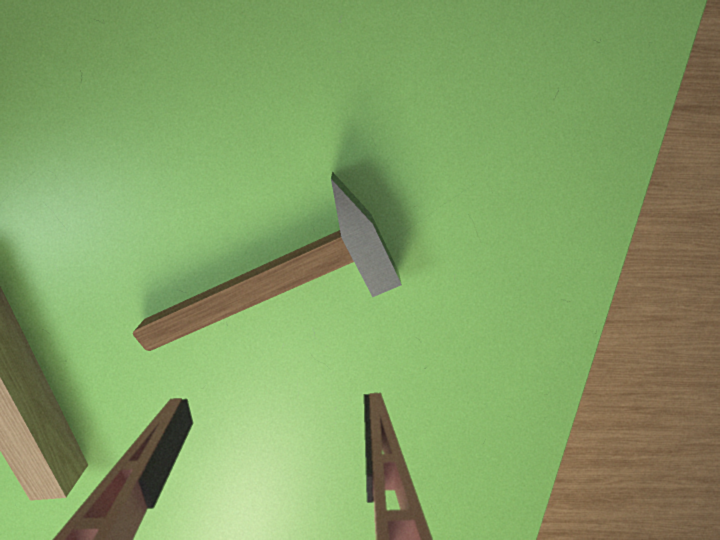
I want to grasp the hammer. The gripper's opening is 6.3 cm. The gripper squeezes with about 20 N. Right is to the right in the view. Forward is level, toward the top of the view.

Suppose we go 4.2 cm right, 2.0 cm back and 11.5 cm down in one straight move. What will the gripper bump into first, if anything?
Nothing
